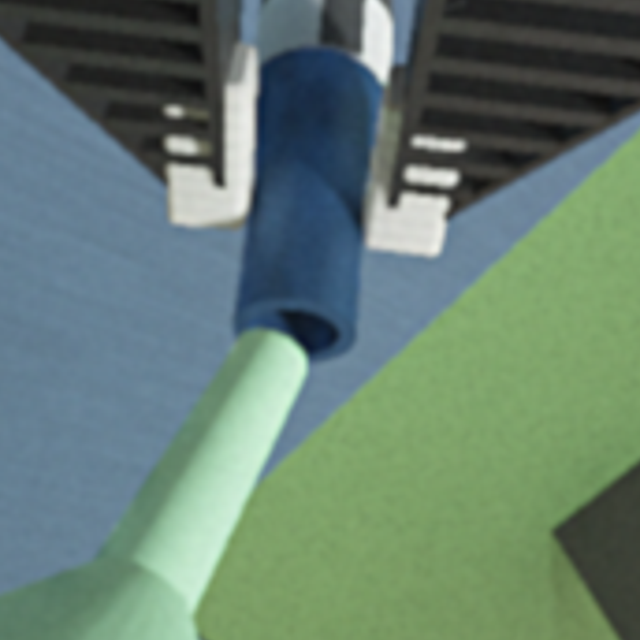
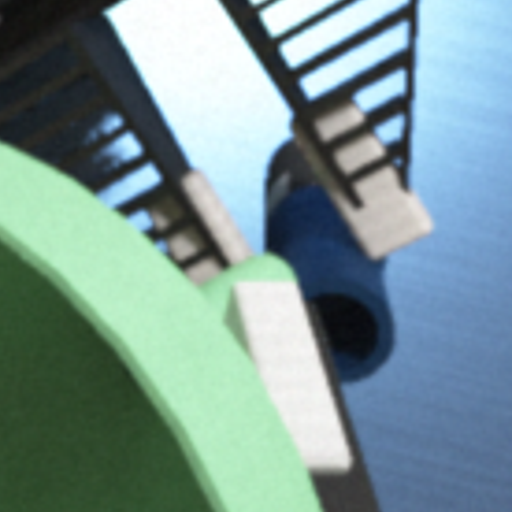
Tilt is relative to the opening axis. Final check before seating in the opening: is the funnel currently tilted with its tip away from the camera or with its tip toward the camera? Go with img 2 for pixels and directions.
It is tilted with its tip 3° away from the camera.
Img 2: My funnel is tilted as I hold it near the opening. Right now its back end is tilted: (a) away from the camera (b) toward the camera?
b
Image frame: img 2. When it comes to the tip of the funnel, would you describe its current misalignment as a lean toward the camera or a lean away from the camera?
Away
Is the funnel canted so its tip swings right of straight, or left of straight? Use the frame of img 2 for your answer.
Right
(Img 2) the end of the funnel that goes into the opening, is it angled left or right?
right
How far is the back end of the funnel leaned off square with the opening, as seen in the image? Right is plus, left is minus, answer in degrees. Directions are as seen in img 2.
-21°
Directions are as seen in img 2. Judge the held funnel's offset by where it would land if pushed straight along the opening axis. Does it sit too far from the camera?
No.
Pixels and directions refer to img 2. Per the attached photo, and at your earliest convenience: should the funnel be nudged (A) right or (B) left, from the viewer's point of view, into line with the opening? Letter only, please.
A
